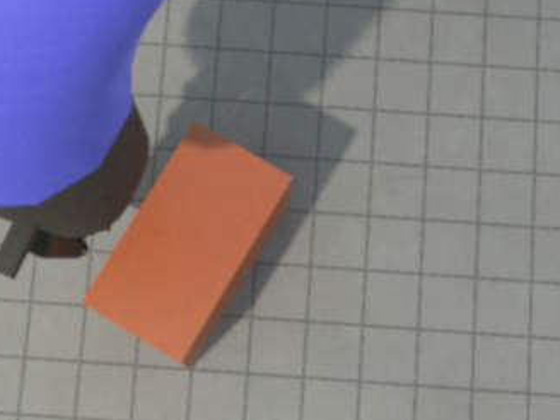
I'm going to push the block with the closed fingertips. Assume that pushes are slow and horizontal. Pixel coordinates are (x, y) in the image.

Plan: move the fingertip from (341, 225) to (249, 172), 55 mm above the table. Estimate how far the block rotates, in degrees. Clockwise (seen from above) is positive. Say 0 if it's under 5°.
-20
